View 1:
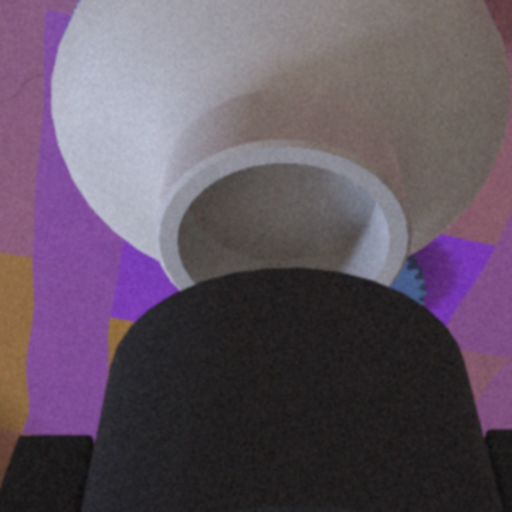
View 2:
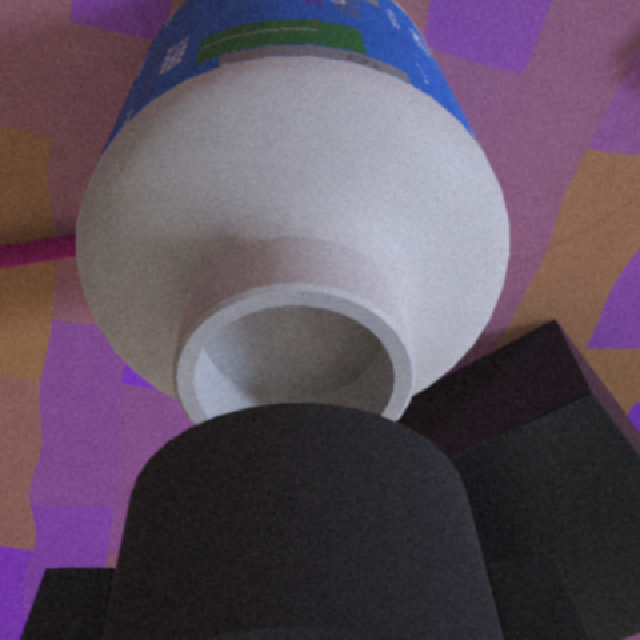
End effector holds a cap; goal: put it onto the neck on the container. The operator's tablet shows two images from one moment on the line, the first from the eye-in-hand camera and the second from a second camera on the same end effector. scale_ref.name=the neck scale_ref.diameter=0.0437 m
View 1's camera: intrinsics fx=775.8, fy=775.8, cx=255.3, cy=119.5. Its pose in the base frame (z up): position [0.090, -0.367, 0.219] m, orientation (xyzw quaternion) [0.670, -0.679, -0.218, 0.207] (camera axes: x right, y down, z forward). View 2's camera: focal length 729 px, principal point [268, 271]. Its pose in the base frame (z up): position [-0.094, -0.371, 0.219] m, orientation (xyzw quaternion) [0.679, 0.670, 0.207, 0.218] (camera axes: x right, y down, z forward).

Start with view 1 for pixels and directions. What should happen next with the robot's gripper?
It's lined up and straight, so slide it straight on.

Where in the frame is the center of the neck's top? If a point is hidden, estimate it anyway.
[282, 246]

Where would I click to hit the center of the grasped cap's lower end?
[286, 391]

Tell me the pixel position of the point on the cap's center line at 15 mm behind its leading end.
[289, 496]

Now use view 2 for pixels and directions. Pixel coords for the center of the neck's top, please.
[294, 384]

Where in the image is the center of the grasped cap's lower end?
[297, 520]

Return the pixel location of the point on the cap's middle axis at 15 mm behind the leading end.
[299, 619]

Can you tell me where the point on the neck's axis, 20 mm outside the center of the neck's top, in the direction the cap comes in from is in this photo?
[296, 474]

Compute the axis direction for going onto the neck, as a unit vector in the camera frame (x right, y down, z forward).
[0.01, -0.57, 0.82]

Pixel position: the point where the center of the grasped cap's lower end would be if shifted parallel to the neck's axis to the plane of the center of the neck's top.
[294, 384]

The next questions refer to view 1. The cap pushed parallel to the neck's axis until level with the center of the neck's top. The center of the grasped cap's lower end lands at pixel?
[282, 246]
